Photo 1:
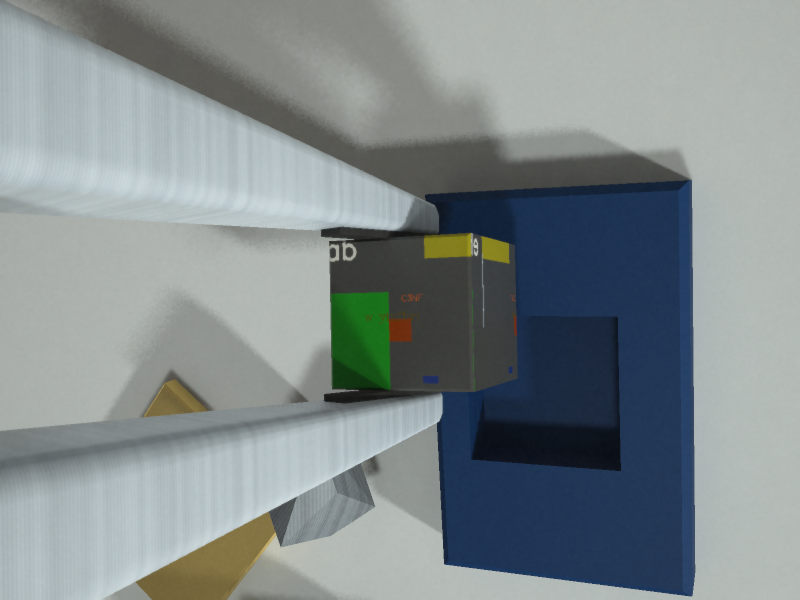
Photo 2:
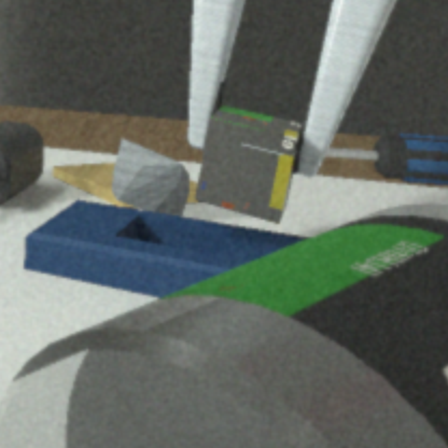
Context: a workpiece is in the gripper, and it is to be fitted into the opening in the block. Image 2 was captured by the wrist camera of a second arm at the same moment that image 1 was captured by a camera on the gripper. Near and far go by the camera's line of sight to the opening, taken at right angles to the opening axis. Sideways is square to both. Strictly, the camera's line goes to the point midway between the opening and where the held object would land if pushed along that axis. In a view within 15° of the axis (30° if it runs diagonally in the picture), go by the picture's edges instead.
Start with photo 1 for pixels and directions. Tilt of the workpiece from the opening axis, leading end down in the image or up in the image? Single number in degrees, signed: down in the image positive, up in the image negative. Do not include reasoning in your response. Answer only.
9
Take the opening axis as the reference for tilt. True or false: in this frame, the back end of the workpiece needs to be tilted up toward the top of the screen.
False
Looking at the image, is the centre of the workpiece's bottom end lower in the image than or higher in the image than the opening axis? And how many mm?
higher, 16.2 mm
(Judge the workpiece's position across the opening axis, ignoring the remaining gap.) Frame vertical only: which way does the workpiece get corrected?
Toward the bottom
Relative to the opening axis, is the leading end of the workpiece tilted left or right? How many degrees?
0°
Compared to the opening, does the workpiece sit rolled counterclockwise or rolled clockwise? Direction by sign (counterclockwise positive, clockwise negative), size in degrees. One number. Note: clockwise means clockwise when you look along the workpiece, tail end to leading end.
1
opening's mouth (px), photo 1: [540, 391]
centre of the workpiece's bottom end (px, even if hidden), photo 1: [453, 312]
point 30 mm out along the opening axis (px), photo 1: [500, 436]
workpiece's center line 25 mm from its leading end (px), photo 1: [404, 313]
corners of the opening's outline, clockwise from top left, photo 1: [464, 315], [617, 316], [620, 471], [471, 459]
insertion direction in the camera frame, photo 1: [0.38, -0.14, 0.91]
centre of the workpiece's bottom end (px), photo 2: [241, 203]
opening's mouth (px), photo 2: [175, 232]
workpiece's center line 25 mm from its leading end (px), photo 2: [256, 128]
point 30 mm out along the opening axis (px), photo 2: [177, 139]
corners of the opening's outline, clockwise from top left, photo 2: [114, 236], [138, 214], [234, 229], [217, 254]
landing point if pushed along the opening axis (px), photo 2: [240, 231]
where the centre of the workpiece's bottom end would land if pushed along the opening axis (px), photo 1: [468, 305]
